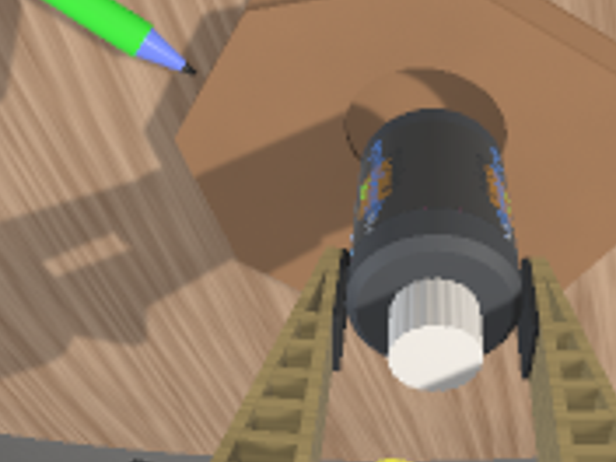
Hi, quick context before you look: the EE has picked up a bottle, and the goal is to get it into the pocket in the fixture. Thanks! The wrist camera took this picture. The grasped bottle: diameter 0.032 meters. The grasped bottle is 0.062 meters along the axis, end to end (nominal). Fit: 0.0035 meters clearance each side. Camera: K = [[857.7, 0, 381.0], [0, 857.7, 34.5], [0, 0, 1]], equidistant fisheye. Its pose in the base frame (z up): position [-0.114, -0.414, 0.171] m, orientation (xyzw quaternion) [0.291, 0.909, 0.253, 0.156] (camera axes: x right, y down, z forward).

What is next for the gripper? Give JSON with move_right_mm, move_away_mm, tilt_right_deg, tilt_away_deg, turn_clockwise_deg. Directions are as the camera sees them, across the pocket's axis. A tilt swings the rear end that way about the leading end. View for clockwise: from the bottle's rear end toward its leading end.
{"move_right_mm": -2.5, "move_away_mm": 1.8, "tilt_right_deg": -5, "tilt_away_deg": 11, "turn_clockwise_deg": 0}
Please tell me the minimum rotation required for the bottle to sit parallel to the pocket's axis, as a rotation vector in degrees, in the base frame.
[-5, 11, 0]
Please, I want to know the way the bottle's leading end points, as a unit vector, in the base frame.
[0.19, 0.09, -0.98]
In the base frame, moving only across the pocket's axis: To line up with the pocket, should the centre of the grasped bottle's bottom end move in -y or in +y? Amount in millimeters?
-y, 0.4 mm
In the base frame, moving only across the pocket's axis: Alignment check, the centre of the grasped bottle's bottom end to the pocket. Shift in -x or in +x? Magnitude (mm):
+x, 3.0 mm
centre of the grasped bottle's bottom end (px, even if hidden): (431, 166)
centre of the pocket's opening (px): (425, 134)
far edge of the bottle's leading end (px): (425, 216)
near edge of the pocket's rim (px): (434, 68)
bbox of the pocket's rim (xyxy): [345, 68, 506, 192]
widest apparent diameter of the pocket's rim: 162 px
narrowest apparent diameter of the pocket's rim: 123 px
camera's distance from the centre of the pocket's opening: 20.5 cm
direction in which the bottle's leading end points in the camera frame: [0.04, -0.39, 0.92]
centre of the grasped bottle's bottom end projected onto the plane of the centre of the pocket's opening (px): (436, 129)
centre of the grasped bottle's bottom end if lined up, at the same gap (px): (419, 170)
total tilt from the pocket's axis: 12.2 degrees
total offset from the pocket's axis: 3.1 mm
